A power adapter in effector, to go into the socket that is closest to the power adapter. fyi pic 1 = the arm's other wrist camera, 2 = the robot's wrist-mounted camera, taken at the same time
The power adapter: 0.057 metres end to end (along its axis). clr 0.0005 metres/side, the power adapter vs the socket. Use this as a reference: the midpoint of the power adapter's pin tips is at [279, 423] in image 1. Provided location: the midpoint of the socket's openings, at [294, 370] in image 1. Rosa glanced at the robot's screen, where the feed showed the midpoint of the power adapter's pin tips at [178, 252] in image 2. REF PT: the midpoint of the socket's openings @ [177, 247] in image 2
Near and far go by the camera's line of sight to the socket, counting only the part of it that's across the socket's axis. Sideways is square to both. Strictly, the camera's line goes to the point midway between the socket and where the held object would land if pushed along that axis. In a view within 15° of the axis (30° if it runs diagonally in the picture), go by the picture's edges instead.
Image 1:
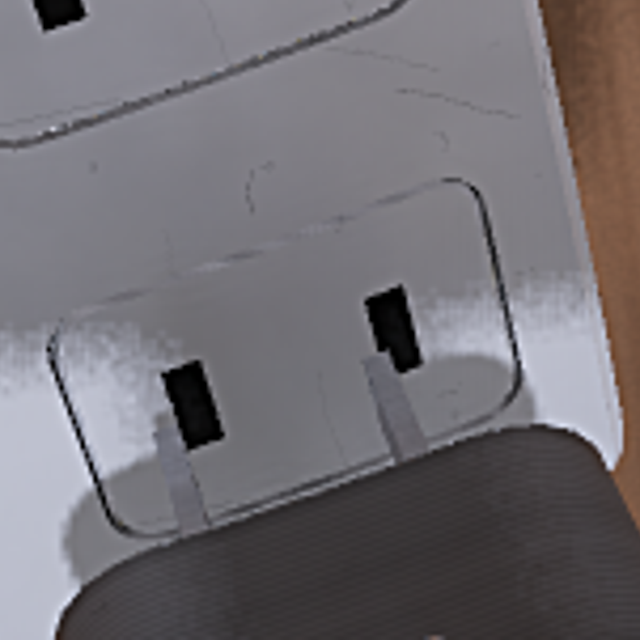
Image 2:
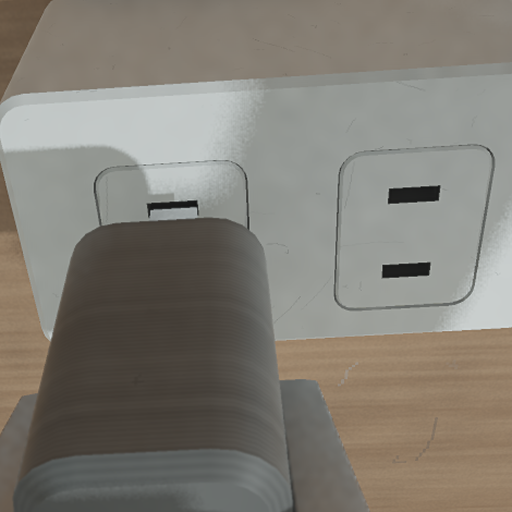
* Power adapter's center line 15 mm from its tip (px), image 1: [340, 597]
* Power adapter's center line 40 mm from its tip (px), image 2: [168, 452]
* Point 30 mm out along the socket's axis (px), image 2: [171, 379]
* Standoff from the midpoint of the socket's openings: 4.5 mm
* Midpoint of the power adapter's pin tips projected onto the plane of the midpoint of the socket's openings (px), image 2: [179, 235]
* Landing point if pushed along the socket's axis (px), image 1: [261, 375]
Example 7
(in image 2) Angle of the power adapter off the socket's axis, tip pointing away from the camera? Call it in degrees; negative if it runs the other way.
0.8
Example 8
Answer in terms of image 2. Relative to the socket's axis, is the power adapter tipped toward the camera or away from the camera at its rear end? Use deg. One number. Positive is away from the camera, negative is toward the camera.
-0.8
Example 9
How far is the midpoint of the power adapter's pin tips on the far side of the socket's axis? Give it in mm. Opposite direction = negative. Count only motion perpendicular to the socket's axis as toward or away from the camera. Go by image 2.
-2.0
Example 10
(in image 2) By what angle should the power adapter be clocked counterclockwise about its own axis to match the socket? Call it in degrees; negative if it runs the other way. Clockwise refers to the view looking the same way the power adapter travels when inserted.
0.0
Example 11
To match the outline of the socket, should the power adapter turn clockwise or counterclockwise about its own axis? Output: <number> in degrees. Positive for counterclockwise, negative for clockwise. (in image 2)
0.0
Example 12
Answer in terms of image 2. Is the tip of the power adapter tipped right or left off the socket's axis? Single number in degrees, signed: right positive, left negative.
0.2
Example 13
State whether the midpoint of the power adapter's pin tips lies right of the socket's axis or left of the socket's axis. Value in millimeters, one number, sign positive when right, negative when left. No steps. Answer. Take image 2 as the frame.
0.2
